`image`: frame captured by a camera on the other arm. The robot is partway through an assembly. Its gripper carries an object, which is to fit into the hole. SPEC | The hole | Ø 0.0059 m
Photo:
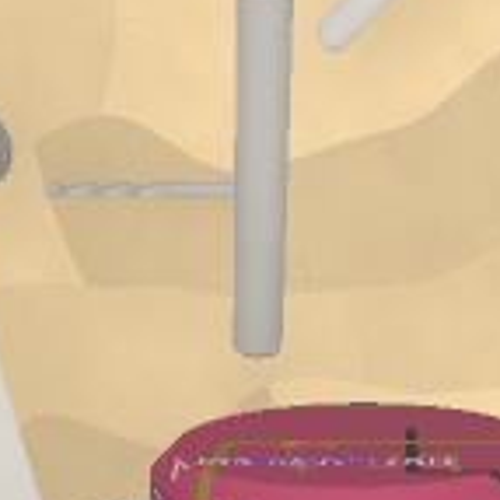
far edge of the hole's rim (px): (307, 441)
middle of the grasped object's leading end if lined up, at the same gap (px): (306, 350)
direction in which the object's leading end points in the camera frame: [-0.08, 0.89, 0.44]

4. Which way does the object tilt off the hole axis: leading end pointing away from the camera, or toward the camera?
away

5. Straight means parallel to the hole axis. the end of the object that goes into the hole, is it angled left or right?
left
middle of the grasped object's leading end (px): (257, 350)
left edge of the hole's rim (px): (276, 449)
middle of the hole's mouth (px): (308, 448)
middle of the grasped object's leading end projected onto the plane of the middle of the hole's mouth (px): (260, 448)
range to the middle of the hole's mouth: 9.6 cm
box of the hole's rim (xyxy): [276, 441, 339, 456]
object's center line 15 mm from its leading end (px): (261, 186)
